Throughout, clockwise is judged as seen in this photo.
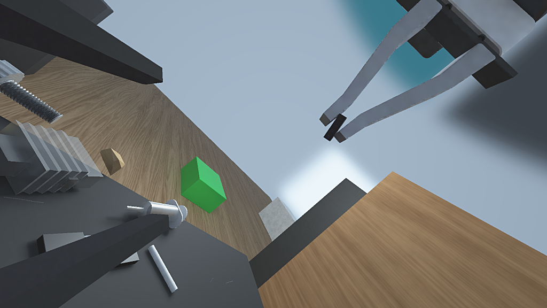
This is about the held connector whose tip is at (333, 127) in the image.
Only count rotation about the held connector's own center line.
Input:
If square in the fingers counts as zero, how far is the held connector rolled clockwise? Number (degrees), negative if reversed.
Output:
-16
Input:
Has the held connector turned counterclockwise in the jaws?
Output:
Yes
